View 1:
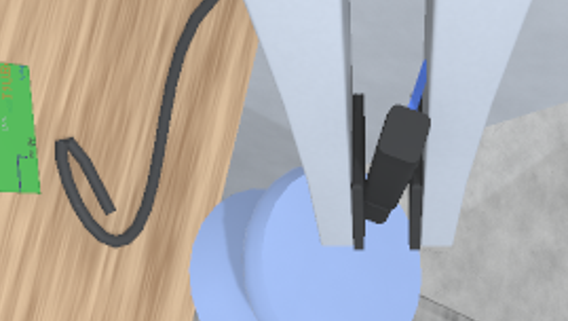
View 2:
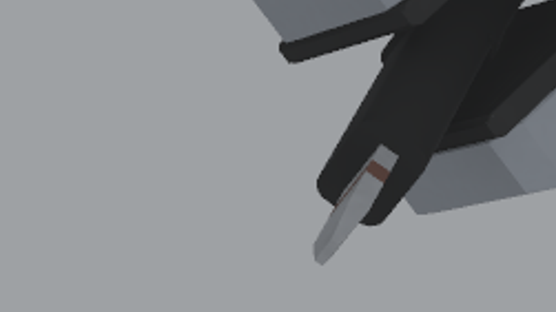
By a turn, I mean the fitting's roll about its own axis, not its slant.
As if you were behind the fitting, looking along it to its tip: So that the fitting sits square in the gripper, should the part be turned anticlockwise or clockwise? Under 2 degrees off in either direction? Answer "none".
Anticlockwise

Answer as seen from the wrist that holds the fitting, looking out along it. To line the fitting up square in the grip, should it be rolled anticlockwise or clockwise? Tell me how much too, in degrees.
Anticlockwise, 19 degrees

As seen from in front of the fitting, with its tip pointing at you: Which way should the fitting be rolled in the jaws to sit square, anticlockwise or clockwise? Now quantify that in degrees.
Clockwise, 19 degrees

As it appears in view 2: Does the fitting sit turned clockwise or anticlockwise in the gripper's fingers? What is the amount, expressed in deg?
Anticlockwise, 19 degrees
